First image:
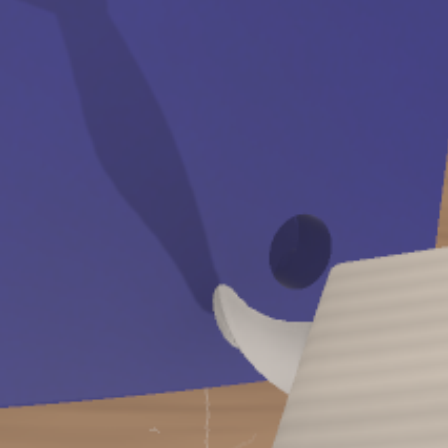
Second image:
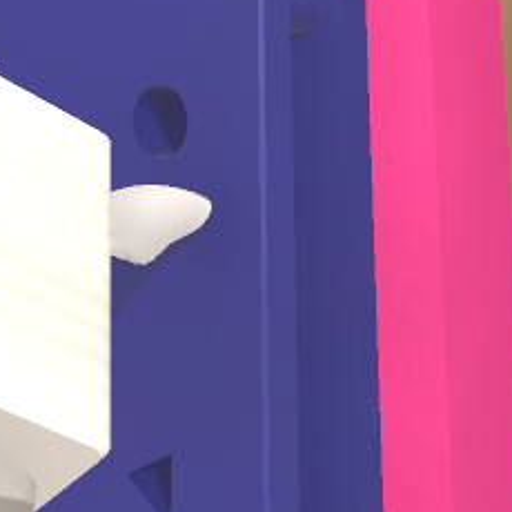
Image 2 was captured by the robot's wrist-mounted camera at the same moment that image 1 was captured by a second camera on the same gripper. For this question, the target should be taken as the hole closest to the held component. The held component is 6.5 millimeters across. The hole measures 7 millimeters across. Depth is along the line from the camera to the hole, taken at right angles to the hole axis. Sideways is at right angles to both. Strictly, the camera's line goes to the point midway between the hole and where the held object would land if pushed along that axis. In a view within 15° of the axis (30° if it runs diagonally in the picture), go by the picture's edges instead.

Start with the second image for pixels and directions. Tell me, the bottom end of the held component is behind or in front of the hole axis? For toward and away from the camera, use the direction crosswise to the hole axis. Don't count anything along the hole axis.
In front
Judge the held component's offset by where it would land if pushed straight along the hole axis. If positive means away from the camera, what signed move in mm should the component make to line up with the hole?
+4 mm
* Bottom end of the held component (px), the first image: (231, 316)
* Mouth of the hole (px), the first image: (301, 252)
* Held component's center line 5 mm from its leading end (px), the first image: (265, 335)
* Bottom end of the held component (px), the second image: (185, 217)
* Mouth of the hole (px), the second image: (159, 120)
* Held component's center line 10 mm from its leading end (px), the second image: (113, 228)
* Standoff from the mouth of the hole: 2 mm
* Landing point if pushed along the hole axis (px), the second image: (198, 214)
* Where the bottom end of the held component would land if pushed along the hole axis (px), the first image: (218, 309)
